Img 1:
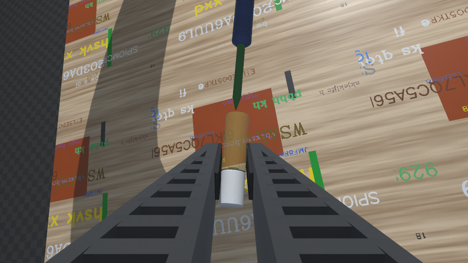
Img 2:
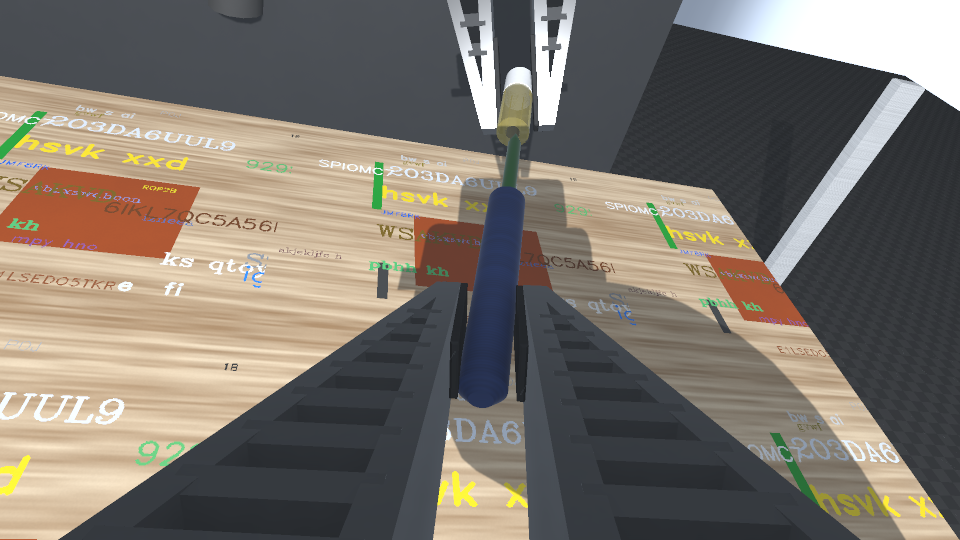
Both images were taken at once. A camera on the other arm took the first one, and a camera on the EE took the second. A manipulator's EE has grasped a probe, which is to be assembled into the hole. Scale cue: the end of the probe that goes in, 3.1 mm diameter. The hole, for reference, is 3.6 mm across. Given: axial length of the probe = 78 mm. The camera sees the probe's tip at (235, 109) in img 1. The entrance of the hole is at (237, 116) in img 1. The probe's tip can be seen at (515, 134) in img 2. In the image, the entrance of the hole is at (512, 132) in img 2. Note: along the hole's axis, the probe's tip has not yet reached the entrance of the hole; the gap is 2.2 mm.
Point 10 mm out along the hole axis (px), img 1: (239, 90)
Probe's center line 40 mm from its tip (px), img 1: (243, 17)
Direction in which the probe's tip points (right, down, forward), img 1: [-0.08, 0.94, -0.34]
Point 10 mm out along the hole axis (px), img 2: (509, 153)
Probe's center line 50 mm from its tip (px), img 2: (497, 270)
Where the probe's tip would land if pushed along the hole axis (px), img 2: (516, 130)
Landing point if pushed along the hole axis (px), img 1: (235, 115)
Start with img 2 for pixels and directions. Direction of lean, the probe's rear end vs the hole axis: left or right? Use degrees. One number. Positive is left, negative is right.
0
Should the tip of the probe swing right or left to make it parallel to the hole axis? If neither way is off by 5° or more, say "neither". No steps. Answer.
neither
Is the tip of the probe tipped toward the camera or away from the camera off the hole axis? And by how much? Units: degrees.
0°
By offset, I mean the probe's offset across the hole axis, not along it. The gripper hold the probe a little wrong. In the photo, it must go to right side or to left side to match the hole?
Left side
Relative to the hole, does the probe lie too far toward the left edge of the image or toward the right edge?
It lies too far toward the right edge.
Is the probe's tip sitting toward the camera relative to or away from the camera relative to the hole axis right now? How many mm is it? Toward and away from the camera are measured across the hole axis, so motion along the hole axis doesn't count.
Toward, 1 mm
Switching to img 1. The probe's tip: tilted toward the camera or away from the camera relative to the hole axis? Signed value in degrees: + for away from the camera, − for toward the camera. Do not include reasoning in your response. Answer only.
0
